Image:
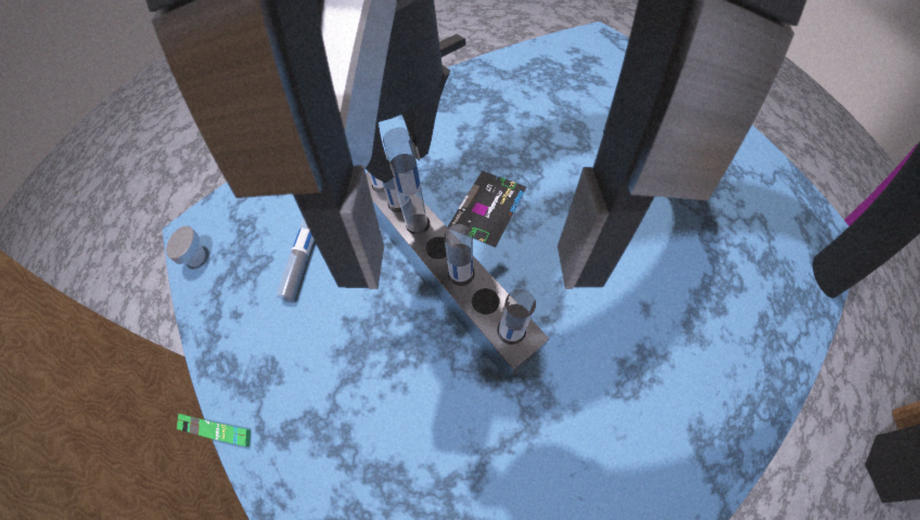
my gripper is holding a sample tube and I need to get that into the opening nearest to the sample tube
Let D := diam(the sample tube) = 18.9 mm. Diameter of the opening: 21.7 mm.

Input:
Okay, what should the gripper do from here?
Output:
It's lined up and straight, so slide it straight in.
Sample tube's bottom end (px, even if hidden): (416, 223)
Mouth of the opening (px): (418, 224)
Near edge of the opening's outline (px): (420, 234)
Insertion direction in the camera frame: [0.03, 0.47, 0.88]
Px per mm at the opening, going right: 1.2
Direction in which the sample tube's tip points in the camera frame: [0.03, 0.47, 0.88]
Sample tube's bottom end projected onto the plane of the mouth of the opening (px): (416, 223)
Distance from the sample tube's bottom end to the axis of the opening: 0.13 cm
